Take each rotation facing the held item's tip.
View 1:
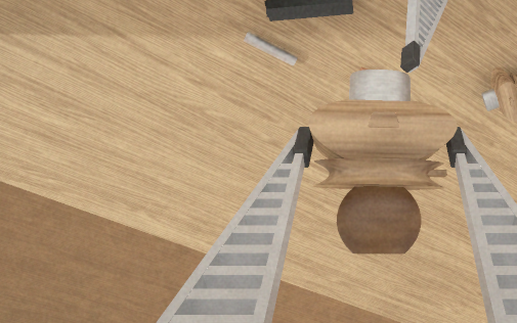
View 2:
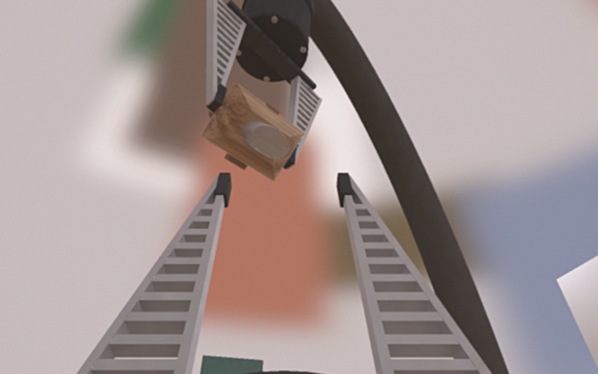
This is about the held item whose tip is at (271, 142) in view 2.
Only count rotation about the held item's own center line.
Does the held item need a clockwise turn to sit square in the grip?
yes
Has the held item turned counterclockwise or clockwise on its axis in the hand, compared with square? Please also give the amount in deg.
5° counterclockwise
